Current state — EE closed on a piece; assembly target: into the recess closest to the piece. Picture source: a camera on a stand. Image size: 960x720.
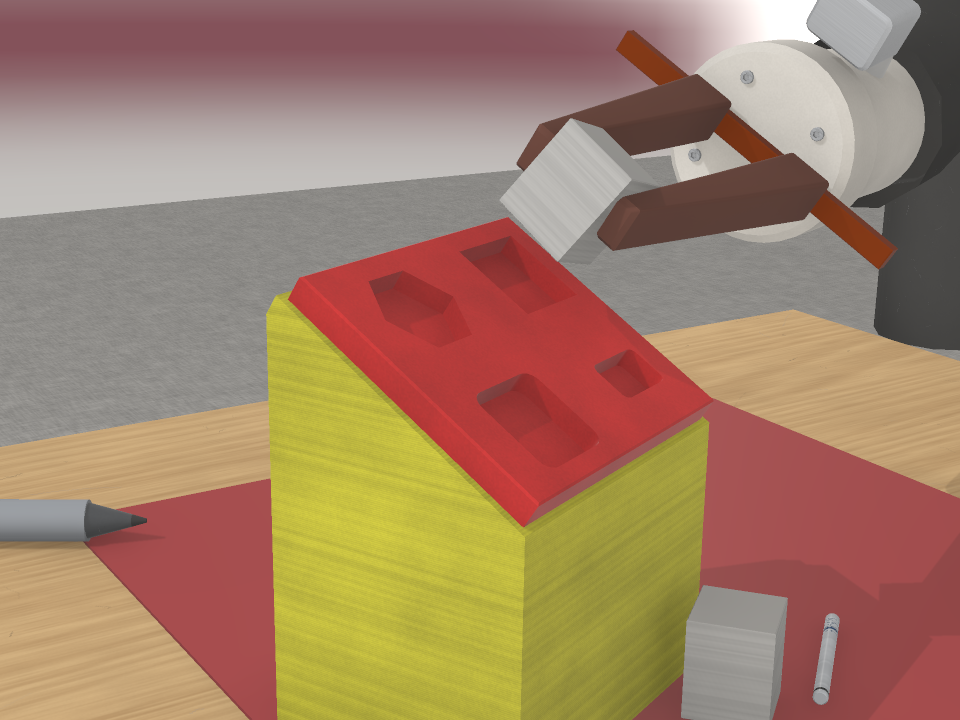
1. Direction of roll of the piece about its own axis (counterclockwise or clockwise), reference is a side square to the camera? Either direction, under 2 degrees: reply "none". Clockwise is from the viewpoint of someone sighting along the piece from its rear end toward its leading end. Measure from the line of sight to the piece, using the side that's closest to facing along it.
clockwise

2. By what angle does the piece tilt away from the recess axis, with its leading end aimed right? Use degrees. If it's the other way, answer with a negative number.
-9

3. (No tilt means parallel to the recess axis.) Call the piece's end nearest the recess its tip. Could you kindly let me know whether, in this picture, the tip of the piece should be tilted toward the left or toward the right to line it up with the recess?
The tip should be tilted toward the right.

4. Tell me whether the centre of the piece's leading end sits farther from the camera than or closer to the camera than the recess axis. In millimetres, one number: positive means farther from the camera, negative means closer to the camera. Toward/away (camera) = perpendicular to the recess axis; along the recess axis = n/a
1.3

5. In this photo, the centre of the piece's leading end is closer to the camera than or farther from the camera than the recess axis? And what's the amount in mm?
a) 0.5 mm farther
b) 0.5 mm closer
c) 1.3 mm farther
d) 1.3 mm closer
c

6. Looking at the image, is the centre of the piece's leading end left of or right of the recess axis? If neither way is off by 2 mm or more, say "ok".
ok

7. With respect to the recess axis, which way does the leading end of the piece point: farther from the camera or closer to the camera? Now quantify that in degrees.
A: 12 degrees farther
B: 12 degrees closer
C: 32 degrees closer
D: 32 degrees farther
B

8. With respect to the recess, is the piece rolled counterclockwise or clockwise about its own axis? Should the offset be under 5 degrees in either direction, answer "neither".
neither
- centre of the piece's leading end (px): x=544, y=233
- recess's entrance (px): x=518, y=273
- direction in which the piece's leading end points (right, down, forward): [-0.64, 0.70, 0.32]
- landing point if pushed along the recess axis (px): x=520, y=272
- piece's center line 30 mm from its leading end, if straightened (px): x=593, y=156
